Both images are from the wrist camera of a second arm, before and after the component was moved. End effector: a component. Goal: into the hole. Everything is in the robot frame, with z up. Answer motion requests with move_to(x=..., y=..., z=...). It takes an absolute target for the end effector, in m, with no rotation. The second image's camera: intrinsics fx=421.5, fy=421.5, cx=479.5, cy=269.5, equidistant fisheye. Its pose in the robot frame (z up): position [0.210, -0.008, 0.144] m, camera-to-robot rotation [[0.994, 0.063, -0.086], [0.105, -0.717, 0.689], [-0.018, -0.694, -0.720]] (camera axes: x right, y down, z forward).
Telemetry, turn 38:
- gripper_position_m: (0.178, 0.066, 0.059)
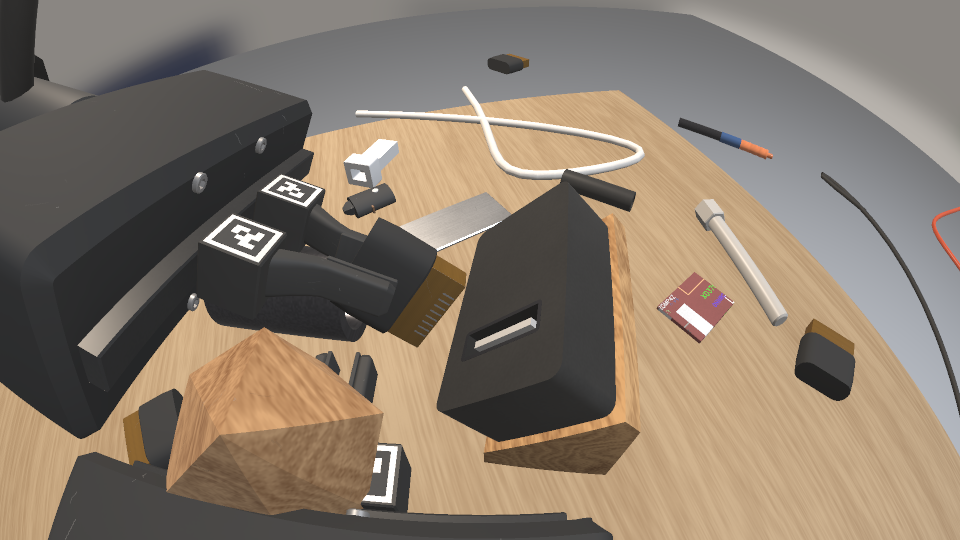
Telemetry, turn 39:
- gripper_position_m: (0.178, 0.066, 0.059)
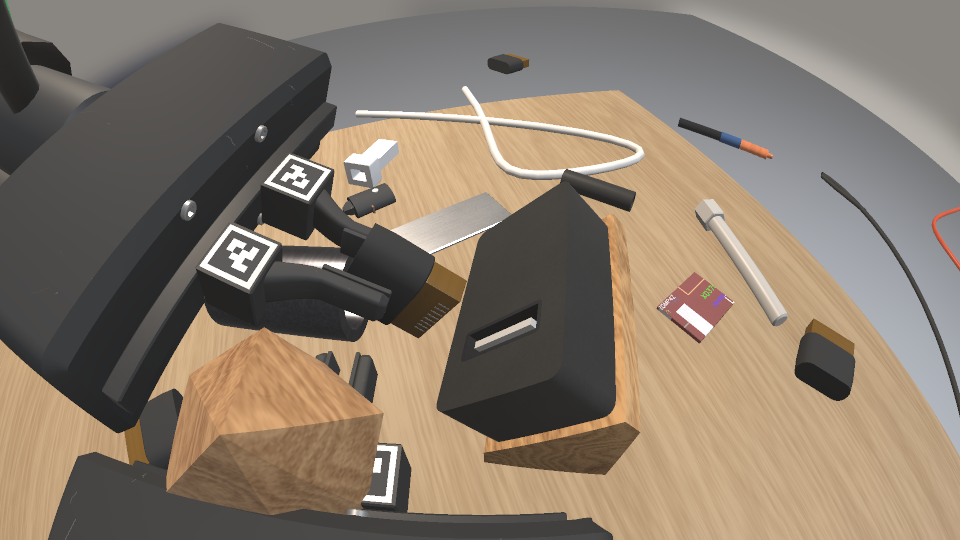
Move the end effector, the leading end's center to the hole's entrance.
move_to(x=0.195, y=0.058, z=0.062)
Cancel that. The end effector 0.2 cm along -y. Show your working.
Now at (0.178, 0.066, 0.059)
Move by (0.000, -0.002, 0.000)
x: 0.178 + 0.000 = 0.178
y: 0.066 - 0.002 = 0.064
z: 0.059 + 0.000 = 0.059
=> move_to(x=0.178, y=0.064, z=0.059)
